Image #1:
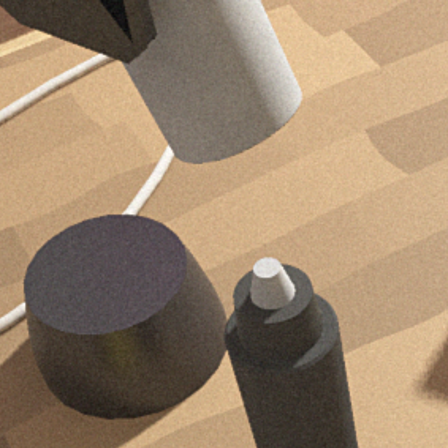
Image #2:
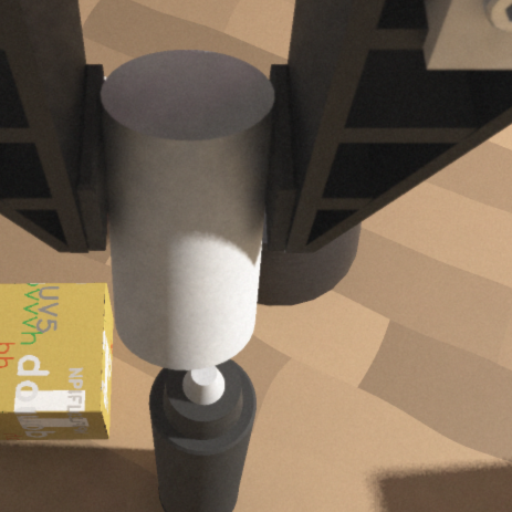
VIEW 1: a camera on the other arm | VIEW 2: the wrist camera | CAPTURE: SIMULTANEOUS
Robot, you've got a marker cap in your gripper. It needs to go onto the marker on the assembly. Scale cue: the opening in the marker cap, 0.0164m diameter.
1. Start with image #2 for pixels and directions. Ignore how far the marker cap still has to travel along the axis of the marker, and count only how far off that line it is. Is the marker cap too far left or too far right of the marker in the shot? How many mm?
Left, 3.2 mm
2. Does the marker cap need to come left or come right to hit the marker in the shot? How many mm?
Right, 3.2 mm
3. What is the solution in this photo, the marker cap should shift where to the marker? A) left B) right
B
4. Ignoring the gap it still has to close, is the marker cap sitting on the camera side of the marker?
Yes
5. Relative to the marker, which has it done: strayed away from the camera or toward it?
toward
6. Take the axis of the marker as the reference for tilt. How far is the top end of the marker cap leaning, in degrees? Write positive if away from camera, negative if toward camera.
+21°
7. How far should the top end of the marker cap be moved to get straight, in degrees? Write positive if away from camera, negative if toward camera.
-21°
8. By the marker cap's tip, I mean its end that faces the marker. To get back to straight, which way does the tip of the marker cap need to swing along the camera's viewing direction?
Away from the camera
